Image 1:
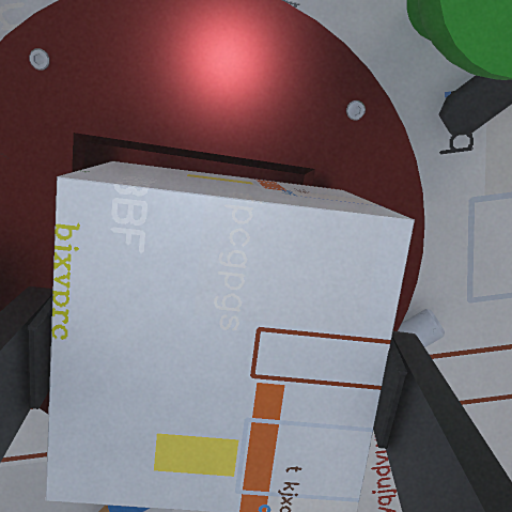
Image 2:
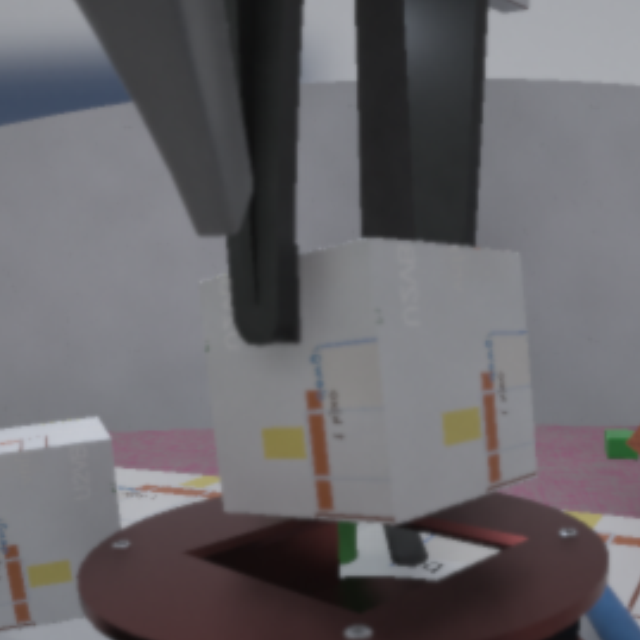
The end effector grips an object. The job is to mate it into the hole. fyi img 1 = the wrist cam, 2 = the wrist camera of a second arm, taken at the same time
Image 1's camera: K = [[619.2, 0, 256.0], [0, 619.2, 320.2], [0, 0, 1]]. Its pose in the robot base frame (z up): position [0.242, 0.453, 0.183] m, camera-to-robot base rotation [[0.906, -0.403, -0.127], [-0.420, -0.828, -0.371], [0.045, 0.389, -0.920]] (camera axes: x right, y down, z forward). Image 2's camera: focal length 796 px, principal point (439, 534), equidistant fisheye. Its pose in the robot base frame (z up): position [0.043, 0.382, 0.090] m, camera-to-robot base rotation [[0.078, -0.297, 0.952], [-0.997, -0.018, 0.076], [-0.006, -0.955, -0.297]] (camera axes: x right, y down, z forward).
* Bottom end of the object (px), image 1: (217, 287)
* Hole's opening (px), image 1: (183, 265)
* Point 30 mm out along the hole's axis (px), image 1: (174, 310)
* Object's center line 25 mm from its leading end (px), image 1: (218, 316)
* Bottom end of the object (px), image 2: (382, 494)
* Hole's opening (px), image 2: (355, 545)
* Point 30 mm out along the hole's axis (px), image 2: (350, 413)
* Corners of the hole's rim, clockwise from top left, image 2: (193, 552), (352, 503), (516, 538), (359, 608)
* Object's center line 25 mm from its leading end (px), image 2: (371, 385)
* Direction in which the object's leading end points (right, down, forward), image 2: [0.09, 0.97, 0.22]
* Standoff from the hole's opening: 10 mm
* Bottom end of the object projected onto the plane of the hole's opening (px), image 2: (383, 537)
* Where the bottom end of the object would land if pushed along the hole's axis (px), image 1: (217, 273)

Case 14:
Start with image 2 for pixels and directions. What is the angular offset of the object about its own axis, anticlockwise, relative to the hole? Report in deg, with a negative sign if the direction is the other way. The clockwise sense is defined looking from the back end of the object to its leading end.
1.1

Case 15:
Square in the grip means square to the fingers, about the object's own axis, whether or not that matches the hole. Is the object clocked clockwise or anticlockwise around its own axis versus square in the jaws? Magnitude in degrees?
Anticlockwise, 0.4°

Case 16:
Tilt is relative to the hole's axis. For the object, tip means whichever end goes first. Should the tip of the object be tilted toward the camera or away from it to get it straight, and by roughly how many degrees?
Away from the camera, 4.9°

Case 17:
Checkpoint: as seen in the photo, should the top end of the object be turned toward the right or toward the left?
right

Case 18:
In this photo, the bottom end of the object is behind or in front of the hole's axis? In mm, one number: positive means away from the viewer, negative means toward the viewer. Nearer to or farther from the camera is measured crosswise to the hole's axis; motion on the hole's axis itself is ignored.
6

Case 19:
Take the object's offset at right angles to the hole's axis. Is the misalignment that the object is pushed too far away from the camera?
Yes
